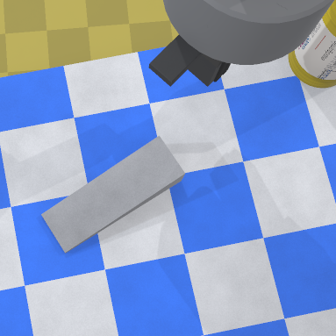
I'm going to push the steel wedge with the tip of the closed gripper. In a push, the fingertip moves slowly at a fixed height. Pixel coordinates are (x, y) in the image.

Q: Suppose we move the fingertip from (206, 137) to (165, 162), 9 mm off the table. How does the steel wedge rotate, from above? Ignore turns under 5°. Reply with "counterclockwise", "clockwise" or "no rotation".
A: no rotation

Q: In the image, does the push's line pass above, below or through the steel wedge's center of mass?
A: Through it

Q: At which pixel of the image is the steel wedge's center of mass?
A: (126, 186)

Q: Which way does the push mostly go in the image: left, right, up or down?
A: left
